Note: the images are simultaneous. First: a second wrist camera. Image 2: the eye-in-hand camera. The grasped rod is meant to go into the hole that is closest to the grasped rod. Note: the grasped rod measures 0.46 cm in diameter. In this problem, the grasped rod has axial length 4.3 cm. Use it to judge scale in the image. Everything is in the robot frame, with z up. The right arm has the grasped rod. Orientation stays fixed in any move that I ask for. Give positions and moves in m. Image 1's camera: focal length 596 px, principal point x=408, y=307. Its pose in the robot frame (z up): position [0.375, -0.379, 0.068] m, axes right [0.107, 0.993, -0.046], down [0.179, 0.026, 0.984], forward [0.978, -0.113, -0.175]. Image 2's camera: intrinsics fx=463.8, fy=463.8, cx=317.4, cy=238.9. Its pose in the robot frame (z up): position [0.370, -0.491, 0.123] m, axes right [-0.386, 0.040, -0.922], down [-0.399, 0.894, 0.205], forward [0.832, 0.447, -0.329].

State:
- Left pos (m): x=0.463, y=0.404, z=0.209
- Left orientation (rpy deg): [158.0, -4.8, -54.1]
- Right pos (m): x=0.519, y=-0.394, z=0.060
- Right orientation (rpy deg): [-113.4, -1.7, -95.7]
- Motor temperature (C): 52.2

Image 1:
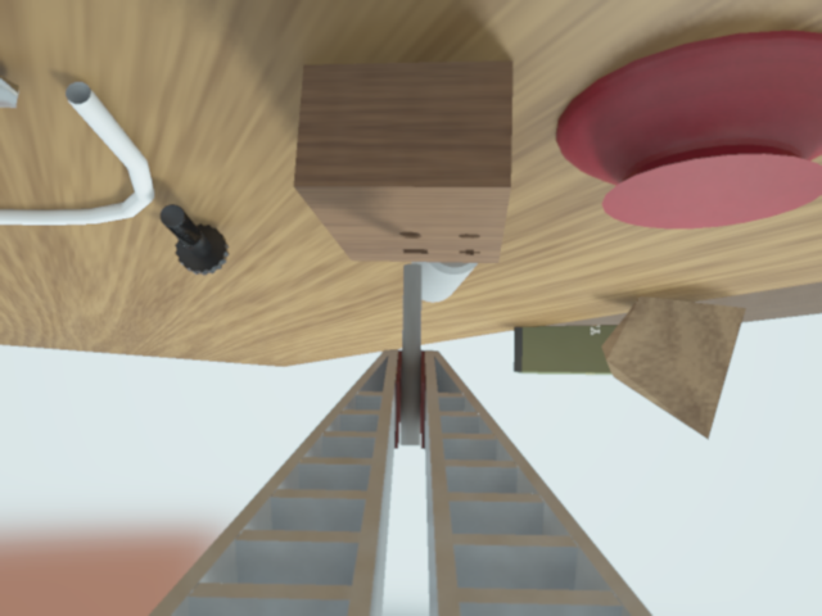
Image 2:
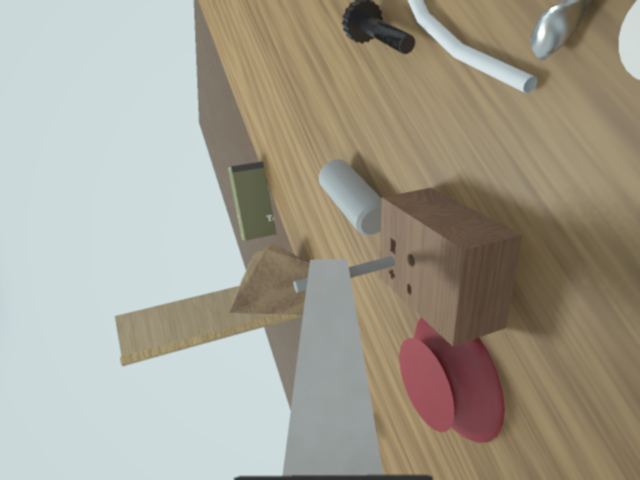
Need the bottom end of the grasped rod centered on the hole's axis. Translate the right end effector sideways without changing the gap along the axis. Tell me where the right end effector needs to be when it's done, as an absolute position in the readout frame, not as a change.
x=0.515, y=-0.395, z=0.060
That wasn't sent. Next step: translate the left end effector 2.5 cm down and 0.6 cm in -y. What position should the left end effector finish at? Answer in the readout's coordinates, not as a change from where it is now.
x=0.463, y=0.398, z=0.184
